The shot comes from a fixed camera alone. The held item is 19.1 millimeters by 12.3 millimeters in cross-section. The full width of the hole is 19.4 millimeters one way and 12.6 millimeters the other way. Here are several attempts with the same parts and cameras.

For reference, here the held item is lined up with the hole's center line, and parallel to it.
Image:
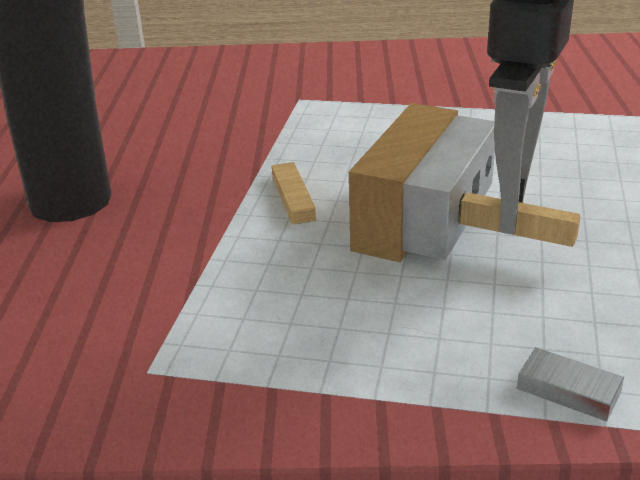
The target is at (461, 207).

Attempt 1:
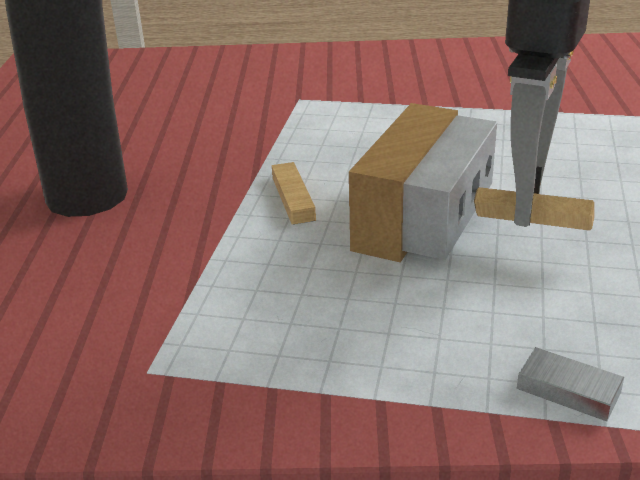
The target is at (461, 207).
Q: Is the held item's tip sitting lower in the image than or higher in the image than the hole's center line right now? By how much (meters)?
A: Higher, 0.006 m
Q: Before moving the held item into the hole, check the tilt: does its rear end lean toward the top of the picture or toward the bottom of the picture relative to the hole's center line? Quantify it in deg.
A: Up, 4°
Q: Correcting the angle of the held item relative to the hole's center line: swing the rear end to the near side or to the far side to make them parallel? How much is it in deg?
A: 0°
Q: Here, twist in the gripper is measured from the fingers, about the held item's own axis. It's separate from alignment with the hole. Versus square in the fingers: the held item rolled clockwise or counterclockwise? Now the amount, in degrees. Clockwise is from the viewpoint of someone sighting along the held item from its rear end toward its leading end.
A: Counterclockwise, 28°
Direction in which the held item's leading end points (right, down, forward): [-0.92, -0.14, 0.38]

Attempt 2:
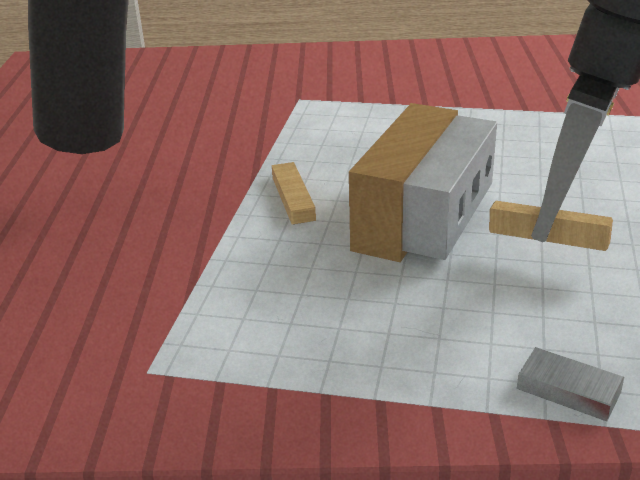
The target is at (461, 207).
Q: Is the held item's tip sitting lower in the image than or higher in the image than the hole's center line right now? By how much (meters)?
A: Lower, 0.002 m
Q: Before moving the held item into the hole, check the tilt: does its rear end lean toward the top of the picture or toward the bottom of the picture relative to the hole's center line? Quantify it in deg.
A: Up, 2°
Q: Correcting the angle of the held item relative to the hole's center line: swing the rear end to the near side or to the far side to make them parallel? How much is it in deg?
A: Far side, 2°
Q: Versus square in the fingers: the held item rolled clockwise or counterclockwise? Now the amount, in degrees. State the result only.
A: Clockwise, 2°
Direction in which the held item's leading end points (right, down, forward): [-0.90, -0.16, 0.40]

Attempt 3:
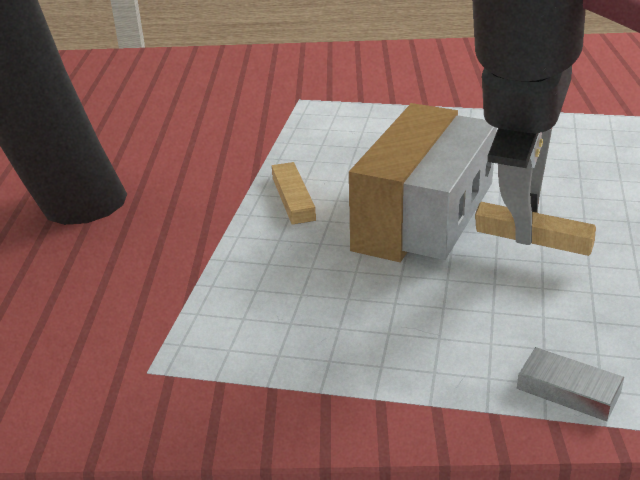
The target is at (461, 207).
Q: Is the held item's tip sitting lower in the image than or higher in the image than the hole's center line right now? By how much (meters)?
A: Lower, 0.004 m
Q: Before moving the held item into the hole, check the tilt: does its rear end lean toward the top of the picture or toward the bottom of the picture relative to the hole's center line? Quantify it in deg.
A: Down, 1°
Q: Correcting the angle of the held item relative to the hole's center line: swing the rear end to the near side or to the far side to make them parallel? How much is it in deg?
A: Far side, 1°
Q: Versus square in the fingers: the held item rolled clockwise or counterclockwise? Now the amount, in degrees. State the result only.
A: 0°
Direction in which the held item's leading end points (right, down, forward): [-0.90, -0.22, 0.38]

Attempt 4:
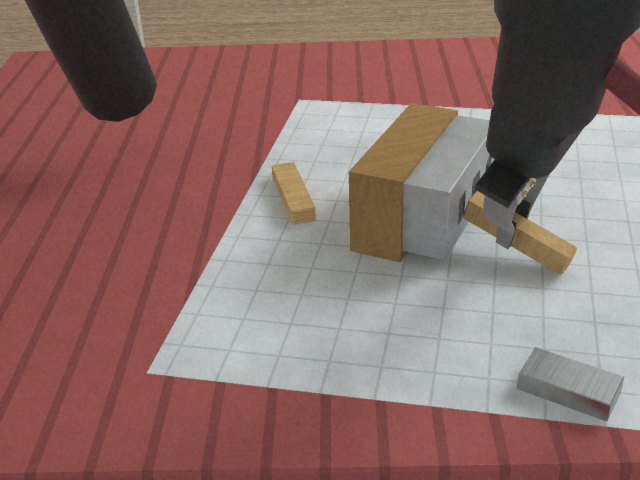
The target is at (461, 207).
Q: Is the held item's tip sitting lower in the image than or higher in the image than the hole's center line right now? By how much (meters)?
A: Higher, 0.004 m
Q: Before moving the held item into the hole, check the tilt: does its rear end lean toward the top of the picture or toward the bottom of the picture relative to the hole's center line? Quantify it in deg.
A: Down, 19°
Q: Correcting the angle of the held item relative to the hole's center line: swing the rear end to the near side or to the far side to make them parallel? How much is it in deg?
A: 0°
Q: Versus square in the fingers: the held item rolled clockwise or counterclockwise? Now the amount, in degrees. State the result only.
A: Clockwise, 16°
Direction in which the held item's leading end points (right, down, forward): [-0.80, -0.51, 0.32]

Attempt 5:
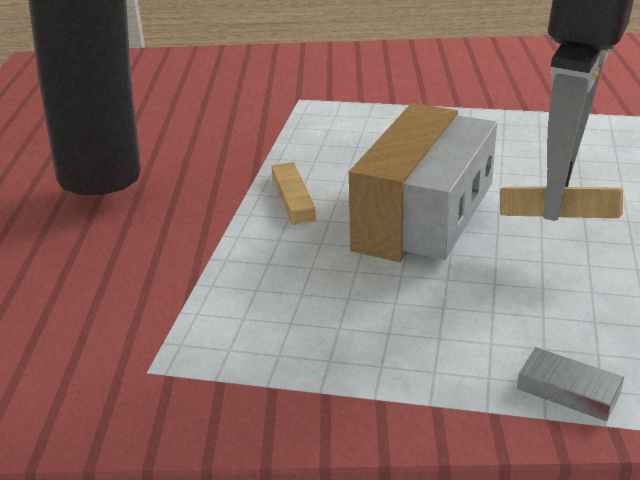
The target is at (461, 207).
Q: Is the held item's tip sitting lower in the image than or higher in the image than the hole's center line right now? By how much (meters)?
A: Higher, 0.010 m
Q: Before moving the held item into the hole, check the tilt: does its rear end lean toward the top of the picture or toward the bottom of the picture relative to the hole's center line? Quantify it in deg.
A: Up, 9°
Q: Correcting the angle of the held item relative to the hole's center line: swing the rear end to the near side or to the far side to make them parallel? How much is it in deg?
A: Far side, 5°
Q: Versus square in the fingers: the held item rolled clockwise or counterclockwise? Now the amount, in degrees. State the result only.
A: Clockwise, 21°
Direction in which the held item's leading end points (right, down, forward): [-0.88, -0.04, 0.47]

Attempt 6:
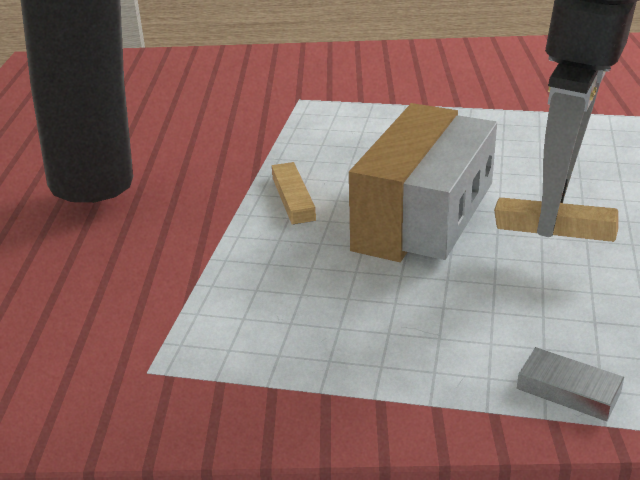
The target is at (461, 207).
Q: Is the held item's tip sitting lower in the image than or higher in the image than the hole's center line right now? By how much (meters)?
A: Higher, 0.001 m
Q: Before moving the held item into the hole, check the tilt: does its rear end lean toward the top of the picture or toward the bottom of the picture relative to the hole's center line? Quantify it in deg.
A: Up, 5°
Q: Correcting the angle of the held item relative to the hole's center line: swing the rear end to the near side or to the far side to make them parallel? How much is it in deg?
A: Far side, 3°
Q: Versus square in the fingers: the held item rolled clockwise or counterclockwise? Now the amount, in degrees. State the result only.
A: Counterclockwise, 17°
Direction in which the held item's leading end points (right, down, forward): [-0.90, -0.12, 0.42]

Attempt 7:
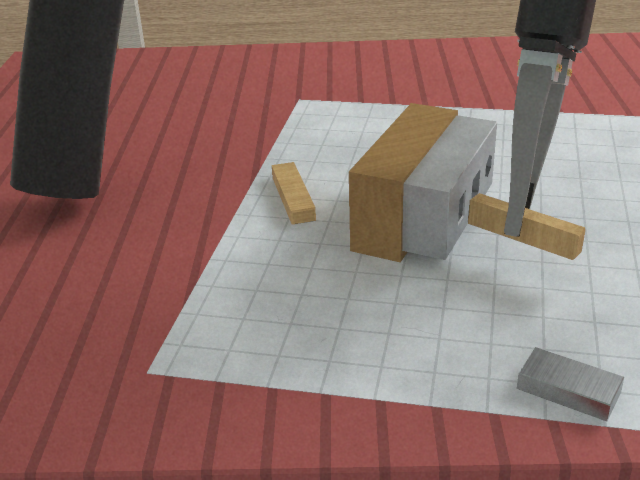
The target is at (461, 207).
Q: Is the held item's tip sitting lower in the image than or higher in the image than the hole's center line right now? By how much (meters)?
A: Higher, 0.001 m
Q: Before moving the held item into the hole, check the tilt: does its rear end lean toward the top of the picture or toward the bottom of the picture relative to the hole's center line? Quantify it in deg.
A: Down, 7°
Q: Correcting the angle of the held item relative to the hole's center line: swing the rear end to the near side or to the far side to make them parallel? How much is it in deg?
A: Far side, 11°
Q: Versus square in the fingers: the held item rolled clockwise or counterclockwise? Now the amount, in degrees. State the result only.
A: Counterclockwise, 22°
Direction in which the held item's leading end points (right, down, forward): [-0.78, -0.32, 0.53]
